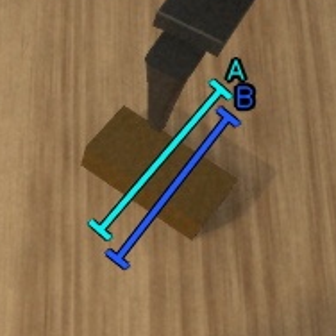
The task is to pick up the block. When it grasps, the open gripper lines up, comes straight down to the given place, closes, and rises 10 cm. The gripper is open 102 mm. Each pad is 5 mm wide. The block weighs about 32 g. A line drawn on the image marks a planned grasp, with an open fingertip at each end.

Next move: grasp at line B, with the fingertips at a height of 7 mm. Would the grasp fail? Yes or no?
No
